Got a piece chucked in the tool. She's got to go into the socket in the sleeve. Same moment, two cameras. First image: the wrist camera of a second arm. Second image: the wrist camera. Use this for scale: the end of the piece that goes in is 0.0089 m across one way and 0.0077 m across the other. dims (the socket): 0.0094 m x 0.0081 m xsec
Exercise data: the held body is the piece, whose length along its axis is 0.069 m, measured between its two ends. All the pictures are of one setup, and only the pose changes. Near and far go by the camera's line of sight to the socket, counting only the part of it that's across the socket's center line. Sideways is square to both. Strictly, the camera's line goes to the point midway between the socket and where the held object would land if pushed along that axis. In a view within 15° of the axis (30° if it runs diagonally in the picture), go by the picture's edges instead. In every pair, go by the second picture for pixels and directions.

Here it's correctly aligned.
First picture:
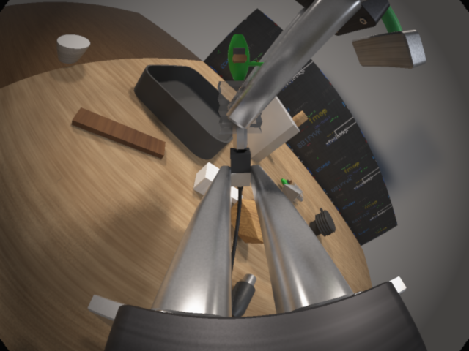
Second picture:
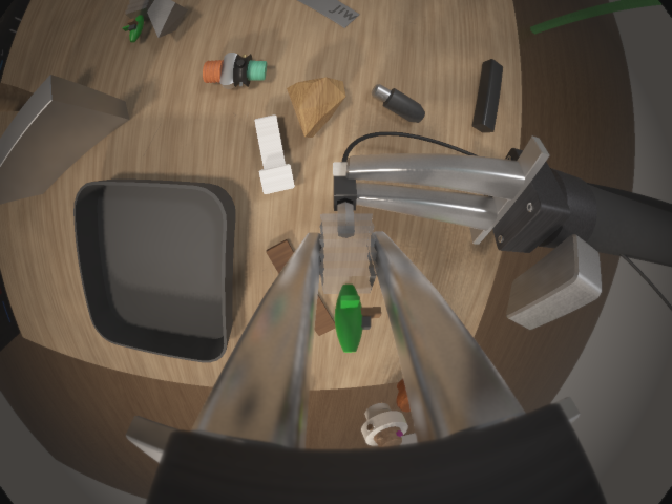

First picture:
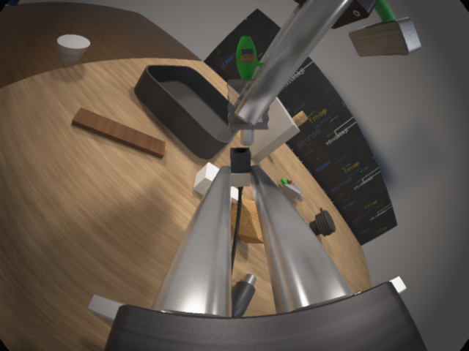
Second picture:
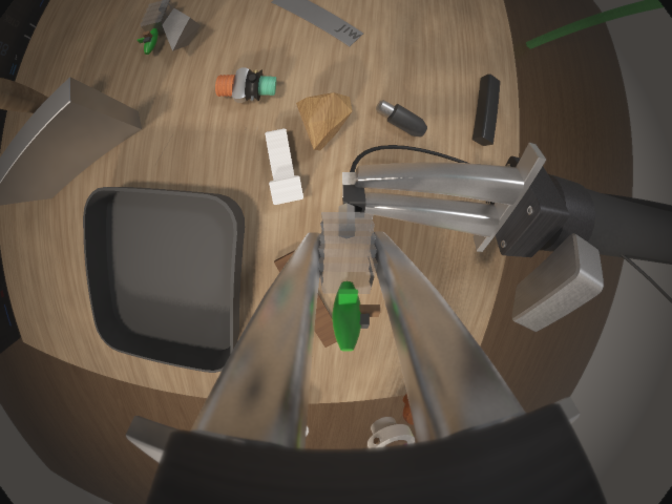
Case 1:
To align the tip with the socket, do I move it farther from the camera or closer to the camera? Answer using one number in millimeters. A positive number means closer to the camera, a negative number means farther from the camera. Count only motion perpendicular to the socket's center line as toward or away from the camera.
-5.1
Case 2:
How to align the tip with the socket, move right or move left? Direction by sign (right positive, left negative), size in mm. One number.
+3.9

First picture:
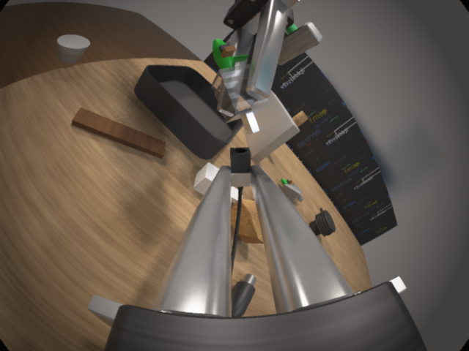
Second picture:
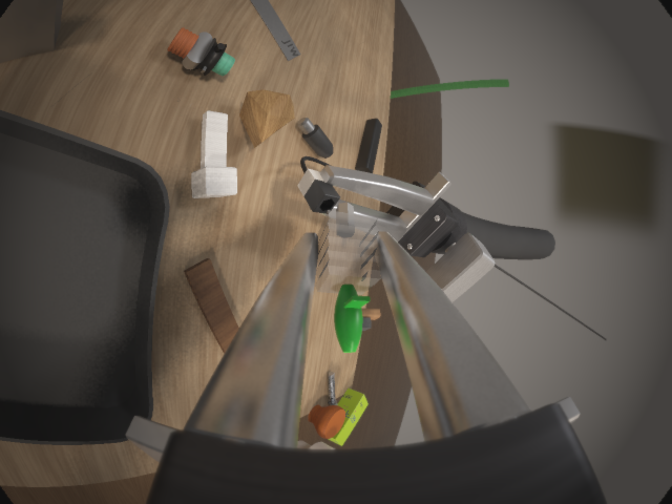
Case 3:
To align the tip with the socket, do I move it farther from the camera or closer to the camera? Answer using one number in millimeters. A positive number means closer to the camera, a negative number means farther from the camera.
-5.0
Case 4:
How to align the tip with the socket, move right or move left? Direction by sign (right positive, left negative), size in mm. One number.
-7.0

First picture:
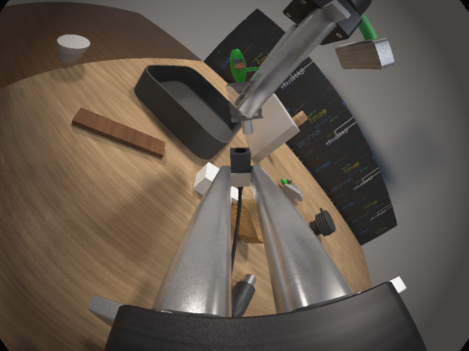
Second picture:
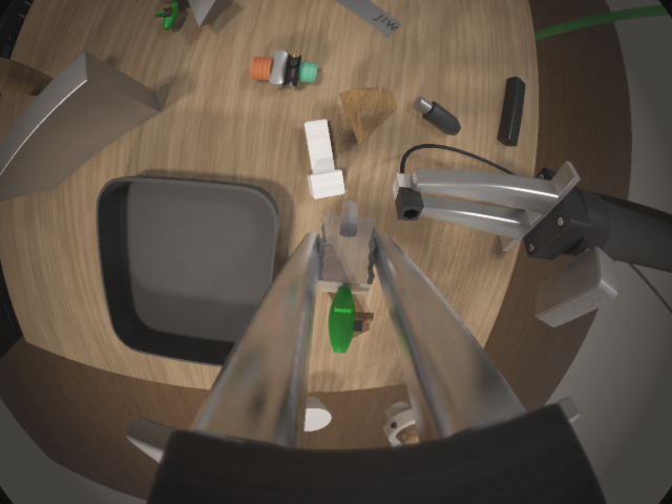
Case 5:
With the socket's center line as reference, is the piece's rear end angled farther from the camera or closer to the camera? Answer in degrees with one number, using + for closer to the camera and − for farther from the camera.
-6
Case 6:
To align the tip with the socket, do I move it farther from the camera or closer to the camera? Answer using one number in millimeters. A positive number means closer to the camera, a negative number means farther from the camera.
-16.2
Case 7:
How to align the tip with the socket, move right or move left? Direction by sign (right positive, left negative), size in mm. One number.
+30.6

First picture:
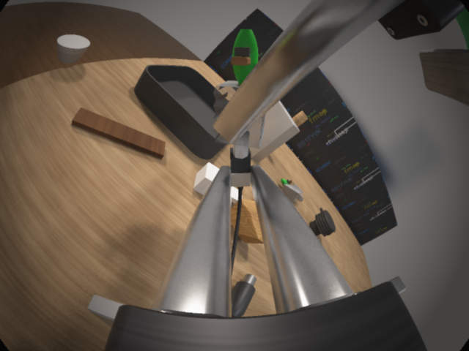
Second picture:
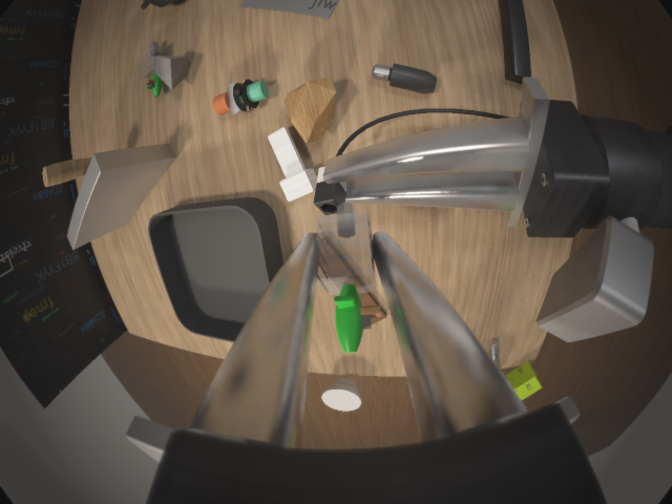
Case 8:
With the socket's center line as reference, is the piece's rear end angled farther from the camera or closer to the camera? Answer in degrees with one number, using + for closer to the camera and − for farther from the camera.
+6
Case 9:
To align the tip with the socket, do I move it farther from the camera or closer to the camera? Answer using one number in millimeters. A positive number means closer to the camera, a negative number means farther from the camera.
-4.1
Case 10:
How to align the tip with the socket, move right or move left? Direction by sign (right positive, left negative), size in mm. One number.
-8.3

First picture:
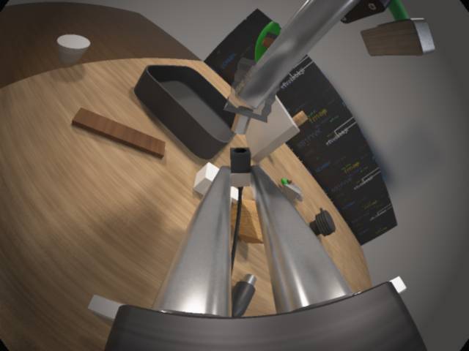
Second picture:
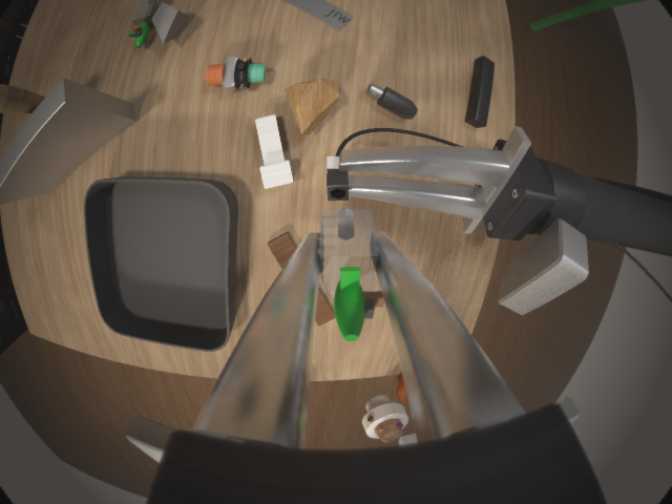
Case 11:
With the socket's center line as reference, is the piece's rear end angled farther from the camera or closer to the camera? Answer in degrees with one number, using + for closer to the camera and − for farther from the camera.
+18
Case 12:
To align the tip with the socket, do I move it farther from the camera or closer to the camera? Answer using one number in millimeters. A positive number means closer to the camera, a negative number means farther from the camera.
+1.2
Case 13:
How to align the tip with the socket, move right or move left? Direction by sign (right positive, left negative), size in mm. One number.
-3.4
